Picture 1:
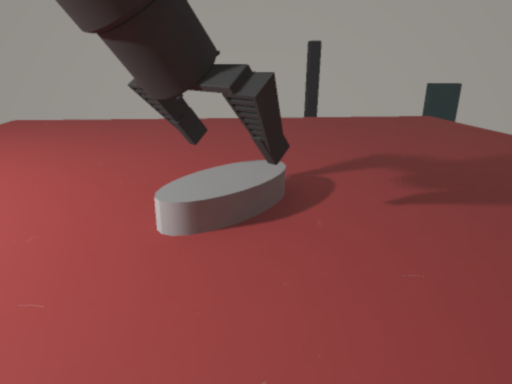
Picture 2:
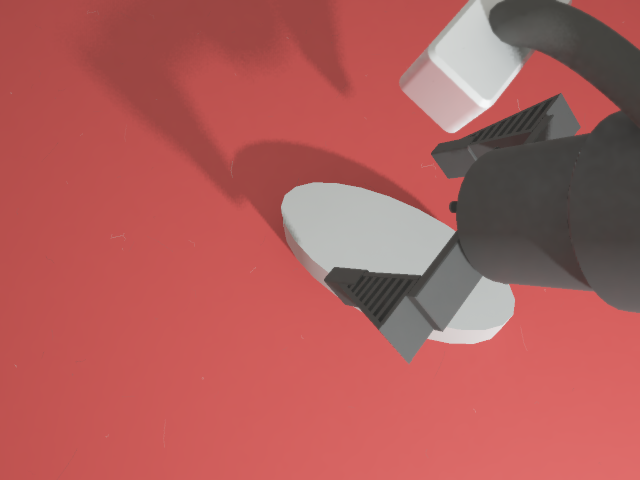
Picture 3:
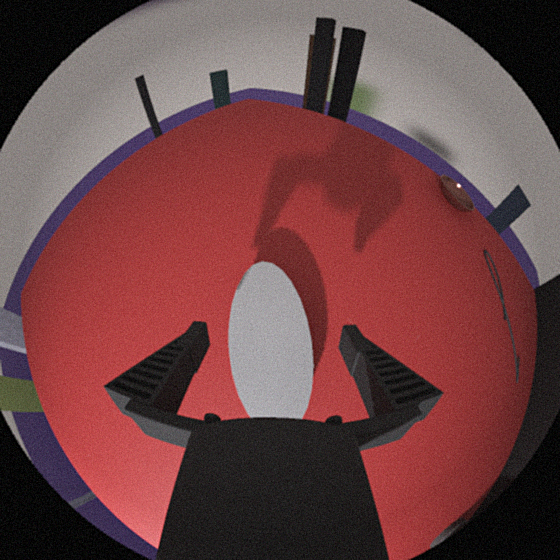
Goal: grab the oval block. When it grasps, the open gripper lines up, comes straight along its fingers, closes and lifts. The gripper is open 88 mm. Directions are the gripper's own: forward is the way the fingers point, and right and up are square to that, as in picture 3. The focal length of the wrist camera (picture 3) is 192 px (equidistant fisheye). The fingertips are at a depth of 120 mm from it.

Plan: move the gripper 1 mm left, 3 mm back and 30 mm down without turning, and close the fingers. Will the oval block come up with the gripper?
No

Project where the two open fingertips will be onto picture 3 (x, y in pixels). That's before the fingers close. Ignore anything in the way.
(212, 369) and (331, 372)

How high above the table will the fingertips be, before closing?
37 mm

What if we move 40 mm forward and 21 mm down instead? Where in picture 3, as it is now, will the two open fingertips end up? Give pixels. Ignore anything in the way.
(225, 329) and (323, 331)

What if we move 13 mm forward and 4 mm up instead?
(213, 318) and (335, 321)
